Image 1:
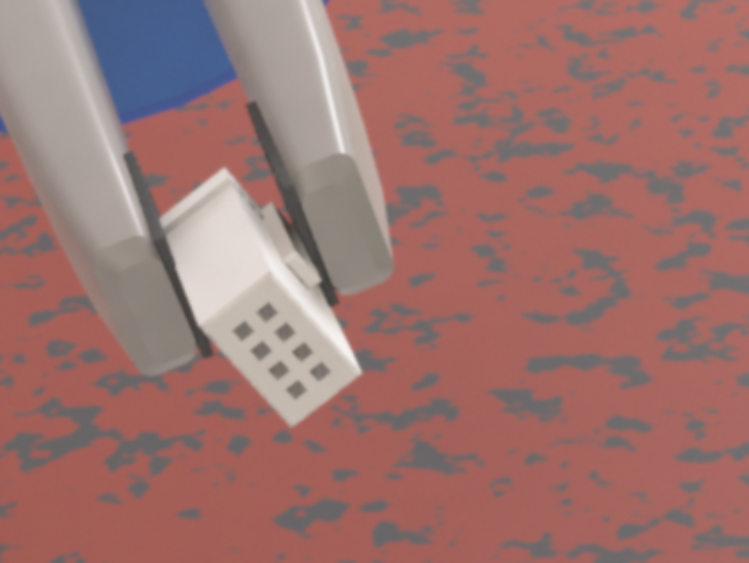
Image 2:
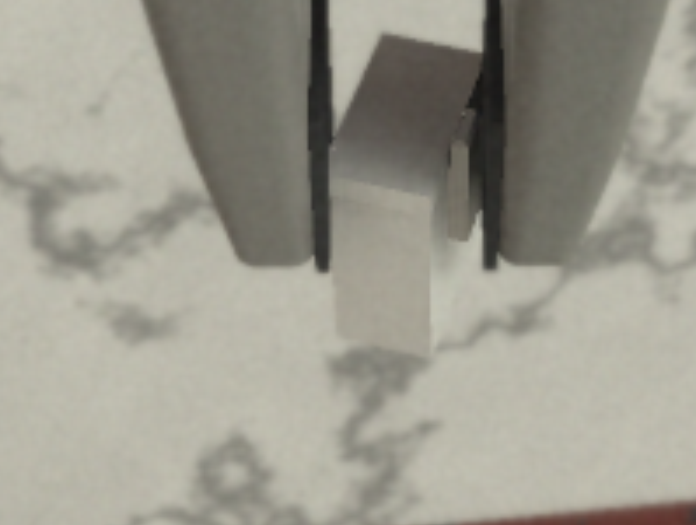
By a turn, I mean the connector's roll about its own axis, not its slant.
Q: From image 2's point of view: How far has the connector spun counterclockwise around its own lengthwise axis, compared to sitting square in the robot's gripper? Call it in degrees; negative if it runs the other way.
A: -17

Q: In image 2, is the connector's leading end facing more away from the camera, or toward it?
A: away

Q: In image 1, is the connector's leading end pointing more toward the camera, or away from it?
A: toward

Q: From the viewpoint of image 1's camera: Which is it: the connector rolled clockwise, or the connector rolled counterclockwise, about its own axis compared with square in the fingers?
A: counterclockwise

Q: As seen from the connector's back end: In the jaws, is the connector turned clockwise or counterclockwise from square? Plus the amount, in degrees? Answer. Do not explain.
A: clockwise, 17°
